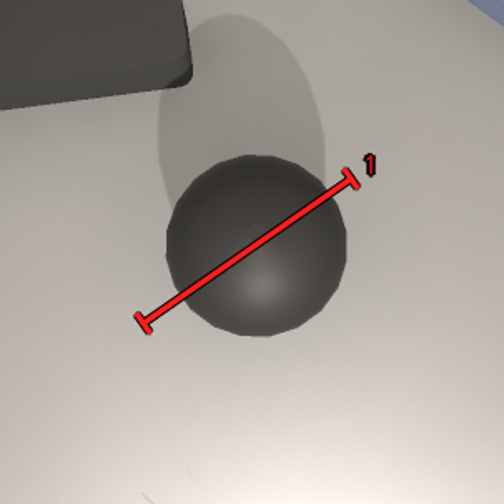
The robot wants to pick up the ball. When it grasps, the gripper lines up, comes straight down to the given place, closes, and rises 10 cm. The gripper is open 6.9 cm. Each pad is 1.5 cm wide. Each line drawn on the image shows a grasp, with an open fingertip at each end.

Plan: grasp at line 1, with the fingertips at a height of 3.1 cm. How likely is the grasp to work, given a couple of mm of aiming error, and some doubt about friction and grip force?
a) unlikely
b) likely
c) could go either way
b
